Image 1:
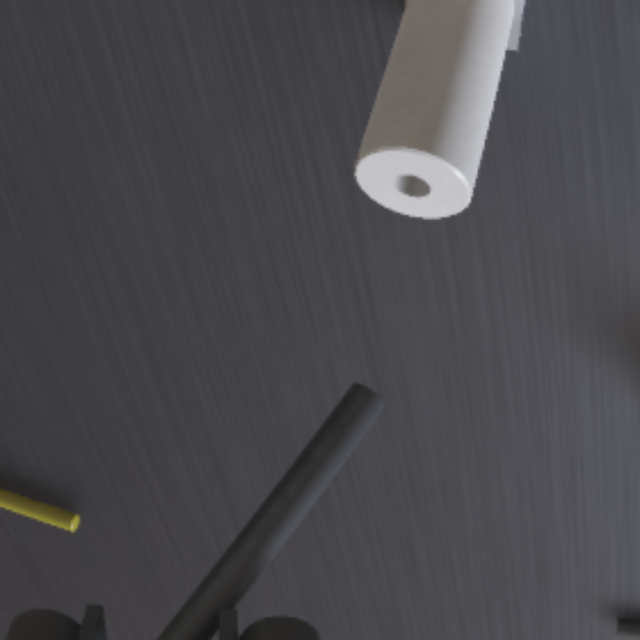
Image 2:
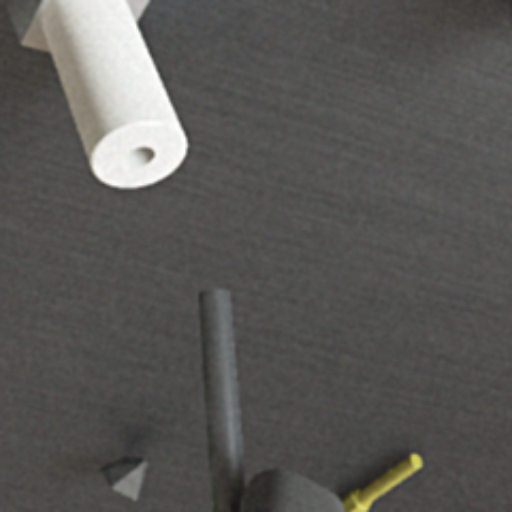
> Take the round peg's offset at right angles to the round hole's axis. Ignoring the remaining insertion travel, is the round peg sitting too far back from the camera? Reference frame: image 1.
Yes.

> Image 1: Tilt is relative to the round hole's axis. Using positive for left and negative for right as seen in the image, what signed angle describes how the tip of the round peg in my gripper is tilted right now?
-18°

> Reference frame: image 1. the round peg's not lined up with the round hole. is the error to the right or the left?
to the right

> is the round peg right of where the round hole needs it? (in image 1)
yes

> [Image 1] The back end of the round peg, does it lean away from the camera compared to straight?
No

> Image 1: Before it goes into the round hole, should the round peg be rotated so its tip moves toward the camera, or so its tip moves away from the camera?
It should be rotated so its tip moves toward the camera.

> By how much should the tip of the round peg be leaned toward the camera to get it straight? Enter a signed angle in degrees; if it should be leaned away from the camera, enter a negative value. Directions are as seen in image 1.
5°
